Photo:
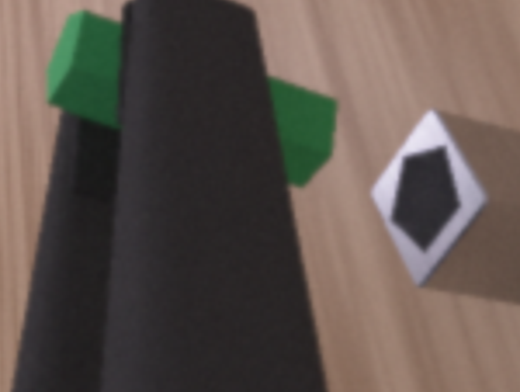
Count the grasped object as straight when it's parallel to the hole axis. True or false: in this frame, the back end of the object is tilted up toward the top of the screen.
True
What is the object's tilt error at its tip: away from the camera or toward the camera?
The tip is off by 8° toward the camera.
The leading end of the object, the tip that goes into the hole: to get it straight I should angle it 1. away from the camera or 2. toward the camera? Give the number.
1
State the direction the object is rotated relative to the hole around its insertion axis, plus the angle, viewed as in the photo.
clockwise, 12°
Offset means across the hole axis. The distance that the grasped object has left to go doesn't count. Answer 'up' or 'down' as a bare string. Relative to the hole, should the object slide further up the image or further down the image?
down
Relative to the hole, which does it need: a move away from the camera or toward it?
toward
